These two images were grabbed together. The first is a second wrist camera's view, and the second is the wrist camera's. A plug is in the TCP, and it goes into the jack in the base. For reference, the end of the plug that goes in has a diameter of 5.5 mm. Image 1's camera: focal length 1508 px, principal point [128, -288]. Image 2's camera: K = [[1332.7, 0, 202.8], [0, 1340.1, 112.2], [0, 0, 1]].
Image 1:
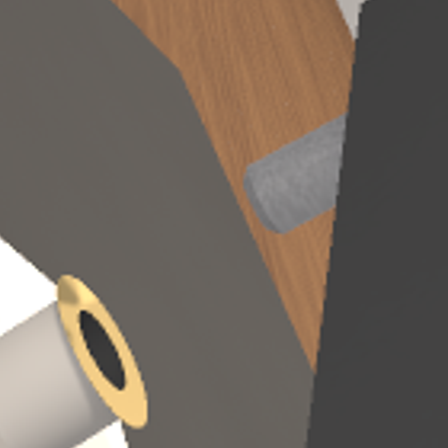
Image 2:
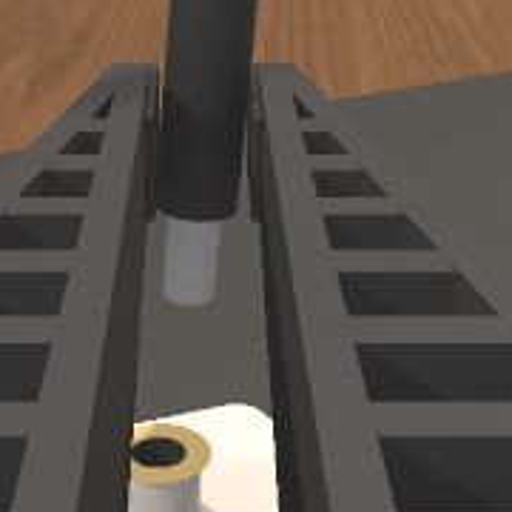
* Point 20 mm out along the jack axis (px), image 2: [158, 276]
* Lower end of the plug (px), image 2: [187, 299]
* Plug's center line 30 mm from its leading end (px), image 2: [211, 30]
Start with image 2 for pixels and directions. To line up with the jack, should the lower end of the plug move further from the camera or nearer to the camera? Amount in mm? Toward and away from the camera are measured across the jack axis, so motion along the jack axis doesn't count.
Nearer, 10.0 mm
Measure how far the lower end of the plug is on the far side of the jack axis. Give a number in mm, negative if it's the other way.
10.0
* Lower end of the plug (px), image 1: [255, 205]
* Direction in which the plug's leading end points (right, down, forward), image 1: [-0.87, 0.49, 0.06]
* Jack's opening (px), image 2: [158, 452]
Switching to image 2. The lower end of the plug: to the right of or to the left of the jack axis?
Right
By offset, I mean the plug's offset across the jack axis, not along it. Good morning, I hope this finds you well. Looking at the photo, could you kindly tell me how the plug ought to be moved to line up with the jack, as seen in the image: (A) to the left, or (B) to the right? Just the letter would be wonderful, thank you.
A
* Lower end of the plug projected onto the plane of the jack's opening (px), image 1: [118, 292]
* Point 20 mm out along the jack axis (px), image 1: [345, 195]
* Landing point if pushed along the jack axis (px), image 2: [187, 401]
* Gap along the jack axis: 12.5 mm
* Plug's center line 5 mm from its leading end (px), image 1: [313, 173]
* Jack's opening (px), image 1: [102, 349]
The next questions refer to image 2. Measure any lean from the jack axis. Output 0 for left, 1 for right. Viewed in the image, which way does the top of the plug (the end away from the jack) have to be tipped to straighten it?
0
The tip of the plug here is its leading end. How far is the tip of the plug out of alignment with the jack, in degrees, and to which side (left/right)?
4 degrees, left
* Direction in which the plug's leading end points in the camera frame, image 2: [-0.08, 0.94, 0.32]
